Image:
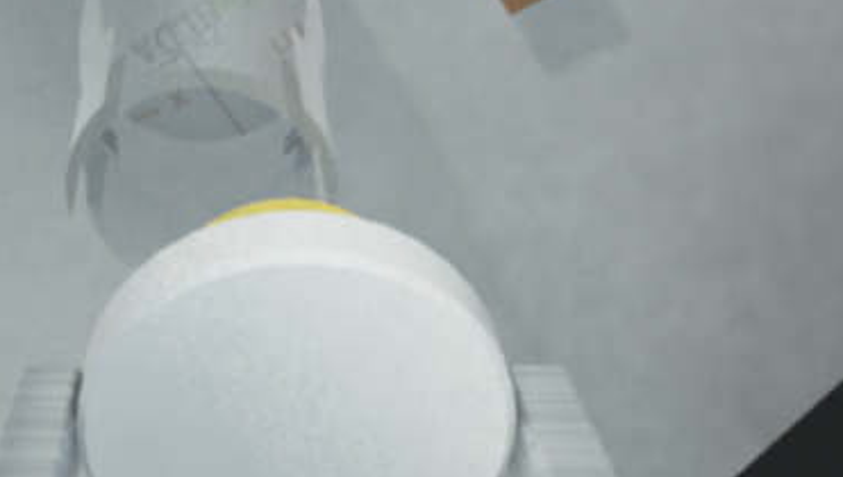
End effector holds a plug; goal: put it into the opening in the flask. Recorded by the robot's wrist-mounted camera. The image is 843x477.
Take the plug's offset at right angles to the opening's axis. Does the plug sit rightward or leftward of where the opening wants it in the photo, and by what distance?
Rightward, 11 mm
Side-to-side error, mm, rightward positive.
11 mm
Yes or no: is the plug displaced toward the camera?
Yes
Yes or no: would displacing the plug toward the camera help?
No
